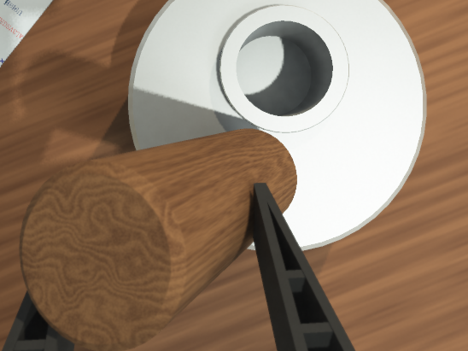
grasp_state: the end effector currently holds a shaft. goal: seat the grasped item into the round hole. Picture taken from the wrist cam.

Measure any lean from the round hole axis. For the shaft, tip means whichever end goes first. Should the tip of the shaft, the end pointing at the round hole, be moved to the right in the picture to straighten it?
No
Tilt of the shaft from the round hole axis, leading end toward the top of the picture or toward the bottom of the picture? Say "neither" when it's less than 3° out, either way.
neither
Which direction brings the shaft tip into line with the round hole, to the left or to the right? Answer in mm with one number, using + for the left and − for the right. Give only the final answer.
-12
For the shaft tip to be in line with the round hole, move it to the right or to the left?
right
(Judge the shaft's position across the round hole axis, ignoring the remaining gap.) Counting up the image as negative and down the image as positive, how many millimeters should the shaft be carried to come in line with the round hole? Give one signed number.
-35 mm
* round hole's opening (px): (284, 68)
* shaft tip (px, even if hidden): (250, 176)
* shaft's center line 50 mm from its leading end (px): (201, 201)
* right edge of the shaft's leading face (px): (292, 177)
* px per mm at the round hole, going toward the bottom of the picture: 2.9
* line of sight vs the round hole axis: 8°
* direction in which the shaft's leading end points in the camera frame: [0.35, 0.06, 0.93]
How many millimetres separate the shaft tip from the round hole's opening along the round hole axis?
Hard to tell when looking along the axis: probably 4 to 27 mm. A look from the side would help.
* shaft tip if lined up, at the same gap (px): (288, 66)
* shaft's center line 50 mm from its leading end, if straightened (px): (264, 198)
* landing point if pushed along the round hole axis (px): (248, 172)
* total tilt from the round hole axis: 18°
